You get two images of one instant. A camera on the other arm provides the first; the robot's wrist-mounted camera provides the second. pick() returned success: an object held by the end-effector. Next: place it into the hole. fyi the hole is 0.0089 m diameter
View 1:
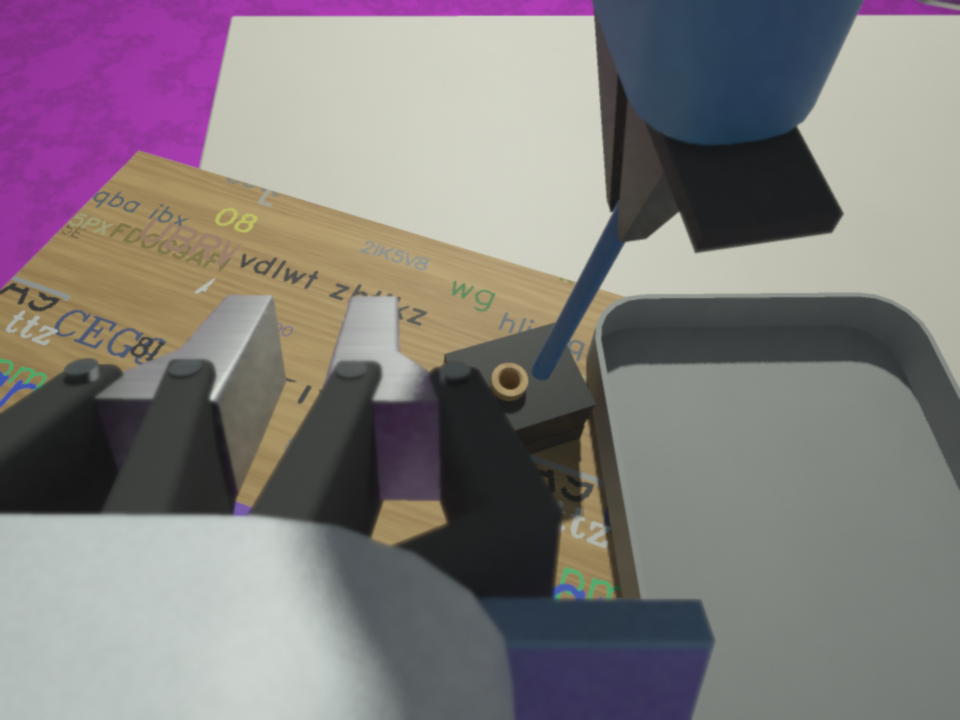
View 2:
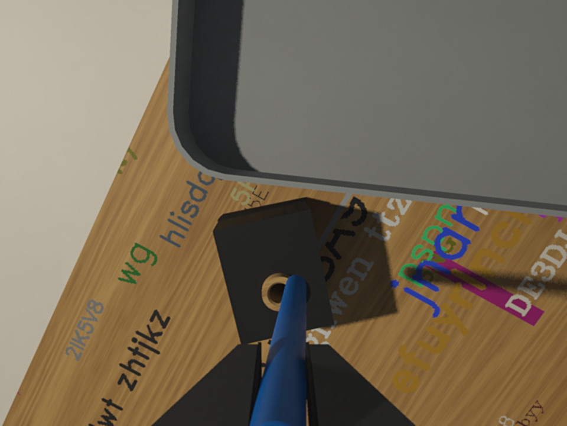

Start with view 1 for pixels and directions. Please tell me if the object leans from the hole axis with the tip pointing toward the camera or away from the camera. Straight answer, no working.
toward
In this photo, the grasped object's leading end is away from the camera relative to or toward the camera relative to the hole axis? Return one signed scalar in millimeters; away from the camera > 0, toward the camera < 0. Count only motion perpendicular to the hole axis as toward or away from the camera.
-0.9
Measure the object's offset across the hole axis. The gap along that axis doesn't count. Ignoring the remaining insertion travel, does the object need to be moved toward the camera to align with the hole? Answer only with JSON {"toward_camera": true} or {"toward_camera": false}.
{"toward_camera": false}
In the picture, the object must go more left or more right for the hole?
More left
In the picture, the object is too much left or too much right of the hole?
Too much right
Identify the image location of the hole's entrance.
[509, 379]
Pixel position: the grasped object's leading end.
[540, 372]
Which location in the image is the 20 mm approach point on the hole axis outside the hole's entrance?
[516, 355]
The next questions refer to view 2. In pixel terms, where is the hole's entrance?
[280, 294]
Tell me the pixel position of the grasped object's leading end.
[295, 284]
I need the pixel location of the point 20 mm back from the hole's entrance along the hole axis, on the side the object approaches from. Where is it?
[281, 313]
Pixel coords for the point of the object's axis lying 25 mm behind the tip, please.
[294, 299]
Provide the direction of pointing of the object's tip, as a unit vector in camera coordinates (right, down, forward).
[0.05, -0.02, 1.00]
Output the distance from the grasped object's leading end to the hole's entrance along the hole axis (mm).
15.3
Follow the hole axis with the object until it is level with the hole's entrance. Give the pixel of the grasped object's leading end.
[293, 272]
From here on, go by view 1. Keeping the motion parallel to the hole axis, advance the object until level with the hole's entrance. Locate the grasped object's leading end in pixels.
[534, 389]
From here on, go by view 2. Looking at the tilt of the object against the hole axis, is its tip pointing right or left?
right
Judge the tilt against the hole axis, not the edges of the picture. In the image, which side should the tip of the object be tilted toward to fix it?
Left
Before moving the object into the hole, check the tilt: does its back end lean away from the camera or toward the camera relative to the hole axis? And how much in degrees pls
9° toward
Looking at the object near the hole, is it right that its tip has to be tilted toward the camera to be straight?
Yes
